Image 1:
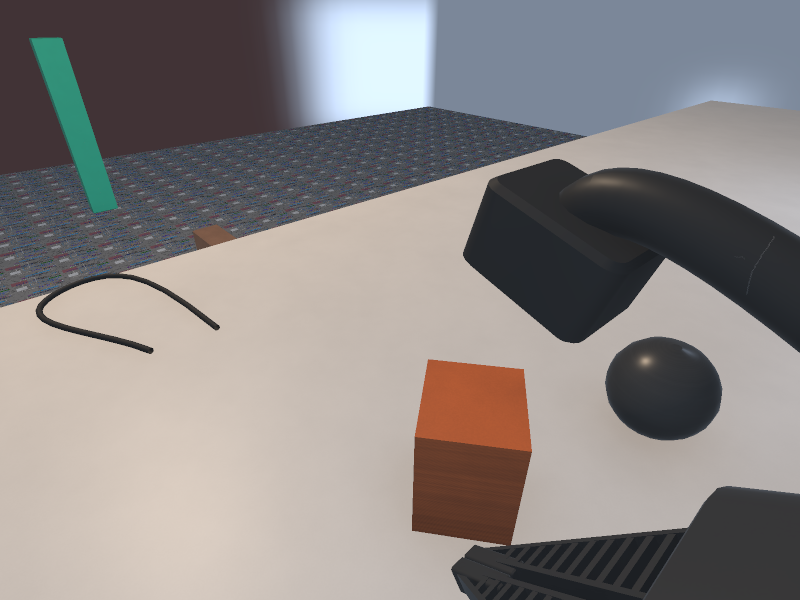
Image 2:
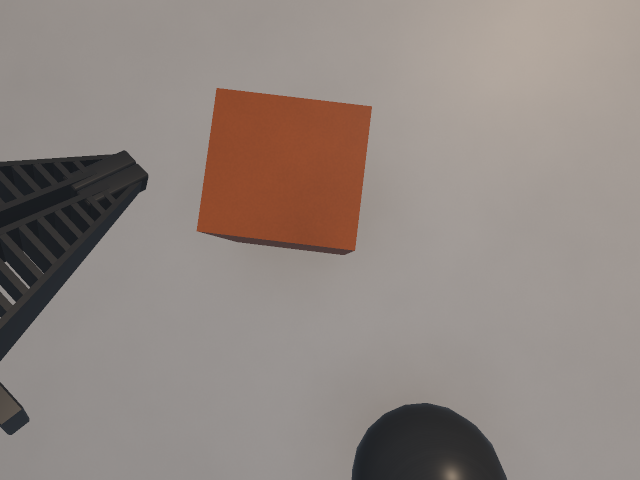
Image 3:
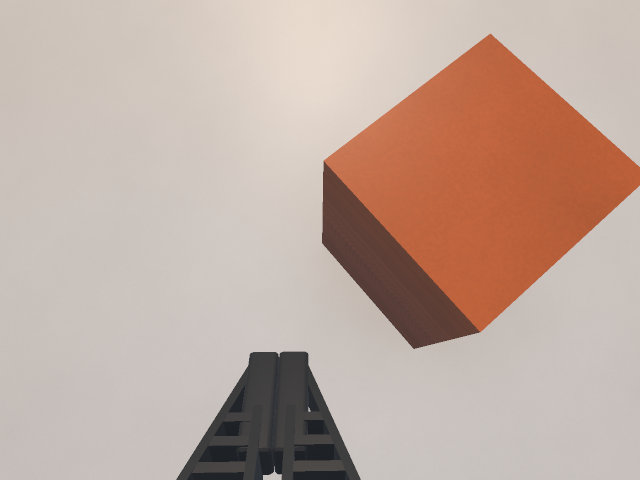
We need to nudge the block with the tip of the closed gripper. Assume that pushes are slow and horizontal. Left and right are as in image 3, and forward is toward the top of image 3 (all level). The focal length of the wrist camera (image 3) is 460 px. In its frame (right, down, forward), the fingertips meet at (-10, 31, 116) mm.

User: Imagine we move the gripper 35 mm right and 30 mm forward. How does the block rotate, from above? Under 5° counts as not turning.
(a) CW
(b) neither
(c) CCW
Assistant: b

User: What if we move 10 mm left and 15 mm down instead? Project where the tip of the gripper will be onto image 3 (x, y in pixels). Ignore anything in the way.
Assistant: (250, 365)

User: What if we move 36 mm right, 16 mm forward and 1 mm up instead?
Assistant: (419, 301)

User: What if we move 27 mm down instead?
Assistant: (287, 365)

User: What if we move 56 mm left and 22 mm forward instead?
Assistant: (72, 278)

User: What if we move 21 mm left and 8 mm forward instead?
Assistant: (200, 330)
